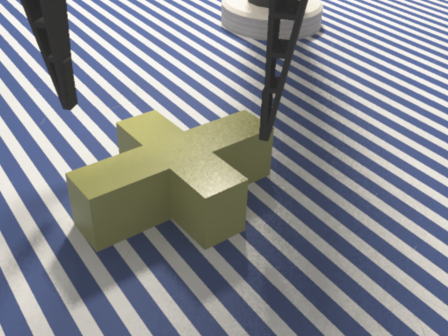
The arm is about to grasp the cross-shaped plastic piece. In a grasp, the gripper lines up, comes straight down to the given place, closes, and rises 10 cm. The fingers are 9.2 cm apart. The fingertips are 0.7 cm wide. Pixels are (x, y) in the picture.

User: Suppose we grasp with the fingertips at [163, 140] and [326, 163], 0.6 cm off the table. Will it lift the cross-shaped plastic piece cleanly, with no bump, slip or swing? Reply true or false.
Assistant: false
